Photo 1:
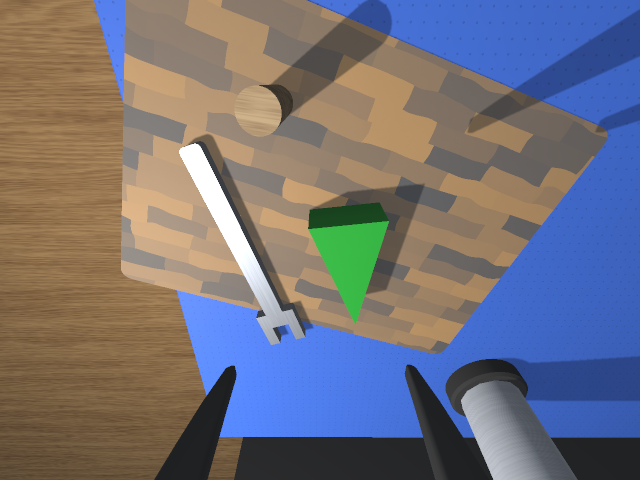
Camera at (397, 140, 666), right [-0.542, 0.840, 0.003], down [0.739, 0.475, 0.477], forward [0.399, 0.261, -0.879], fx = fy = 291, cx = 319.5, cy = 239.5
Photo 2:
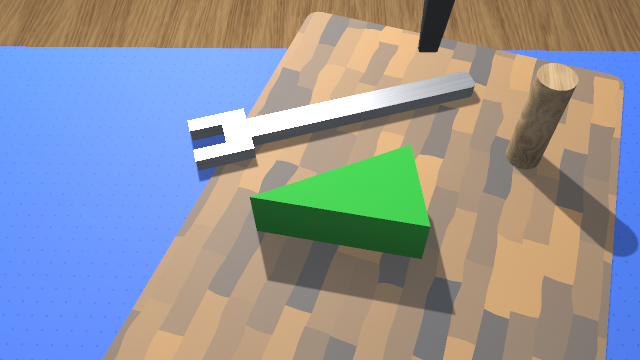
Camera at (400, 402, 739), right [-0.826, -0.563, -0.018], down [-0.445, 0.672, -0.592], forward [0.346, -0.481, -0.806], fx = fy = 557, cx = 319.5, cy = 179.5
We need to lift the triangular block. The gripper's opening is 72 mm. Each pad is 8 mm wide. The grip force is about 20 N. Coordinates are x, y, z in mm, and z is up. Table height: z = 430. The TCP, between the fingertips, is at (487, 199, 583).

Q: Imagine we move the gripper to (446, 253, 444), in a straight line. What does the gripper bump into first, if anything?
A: The triangular block

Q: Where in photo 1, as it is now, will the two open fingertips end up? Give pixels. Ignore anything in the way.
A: (357, 221) and (443, 220)

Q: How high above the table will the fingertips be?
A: 14 mm

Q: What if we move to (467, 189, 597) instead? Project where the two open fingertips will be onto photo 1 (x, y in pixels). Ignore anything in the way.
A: (223, 361) and (430, 360)

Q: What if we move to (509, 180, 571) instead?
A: (186, 359) and (338, 358)

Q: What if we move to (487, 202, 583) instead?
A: (243, 373) and (411, 372)

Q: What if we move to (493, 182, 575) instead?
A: (199, 346) and (361, 345)
